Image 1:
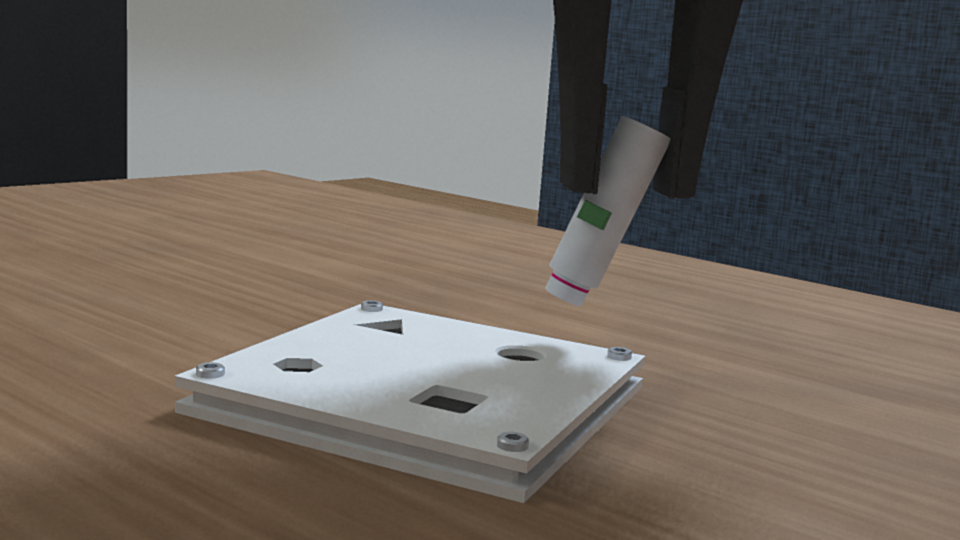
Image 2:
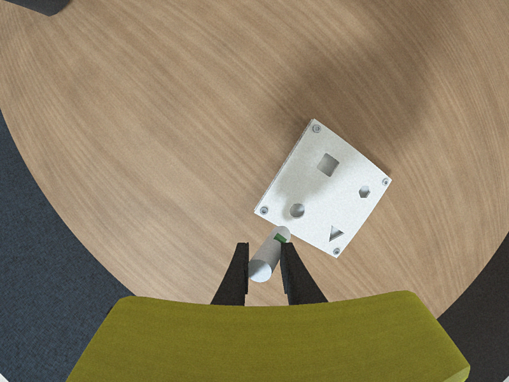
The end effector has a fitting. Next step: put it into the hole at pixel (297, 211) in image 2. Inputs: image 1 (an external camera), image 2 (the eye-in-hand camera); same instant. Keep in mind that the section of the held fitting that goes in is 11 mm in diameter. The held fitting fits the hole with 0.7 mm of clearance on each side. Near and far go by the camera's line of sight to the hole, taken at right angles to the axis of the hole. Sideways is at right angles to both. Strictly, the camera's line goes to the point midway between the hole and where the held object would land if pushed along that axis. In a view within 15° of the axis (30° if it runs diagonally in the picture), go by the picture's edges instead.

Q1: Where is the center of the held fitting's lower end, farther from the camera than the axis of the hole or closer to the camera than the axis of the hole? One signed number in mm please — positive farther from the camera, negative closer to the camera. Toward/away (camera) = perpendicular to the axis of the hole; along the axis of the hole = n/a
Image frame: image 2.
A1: +6.3

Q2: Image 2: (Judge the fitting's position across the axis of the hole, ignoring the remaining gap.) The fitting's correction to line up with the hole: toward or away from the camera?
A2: Toward

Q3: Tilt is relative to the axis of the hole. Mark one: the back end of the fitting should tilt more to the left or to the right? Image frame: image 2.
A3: right

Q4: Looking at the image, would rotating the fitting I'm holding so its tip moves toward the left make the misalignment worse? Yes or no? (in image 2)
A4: No

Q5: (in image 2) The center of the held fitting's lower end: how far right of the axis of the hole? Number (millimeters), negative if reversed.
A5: -16.0

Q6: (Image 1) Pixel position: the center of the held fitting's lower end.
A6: [563, 297]

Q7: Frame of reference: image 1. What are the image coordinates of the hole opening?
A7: [520, 353]

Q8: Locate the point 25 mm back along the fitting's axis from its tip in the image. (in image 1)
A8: [604, 214]

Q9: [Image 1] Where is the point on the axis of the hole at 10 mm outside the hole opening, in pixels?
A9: [524, 316]

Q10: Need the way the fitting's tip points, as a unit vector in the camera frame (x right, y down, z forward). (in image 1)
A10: [-0.43, 0.89, 0.14]

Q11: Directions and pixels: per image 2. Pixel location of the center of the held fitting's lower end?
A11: [282, 232]

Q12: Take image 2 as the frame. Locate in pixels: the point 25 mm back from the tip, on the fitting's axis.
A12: [272, 248]

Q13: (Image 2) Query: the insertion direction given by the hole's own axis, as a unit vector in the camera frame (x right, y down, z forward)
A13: [0.00, -0.27, 0.96]

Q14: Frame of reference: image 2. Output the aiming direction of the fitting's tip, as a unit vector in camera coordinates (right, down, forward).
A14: [0.36, -0.27, 0.89]

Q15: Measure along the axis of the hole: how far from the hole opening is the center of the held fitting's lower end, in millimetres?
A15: 12.4 mm

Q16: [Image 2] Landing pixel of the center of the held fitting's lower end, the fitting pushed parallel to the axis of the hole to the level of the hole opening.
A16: [281, 225]

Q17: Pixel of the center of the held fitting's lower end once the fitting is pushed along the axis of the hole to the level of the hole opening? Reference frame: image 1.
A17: [559, 341]

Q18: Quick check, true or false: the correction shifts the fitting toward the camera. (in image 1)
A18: True

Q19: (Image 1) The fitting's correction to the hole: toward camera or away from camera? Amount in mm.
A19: Toward camera, 14.1 mm.
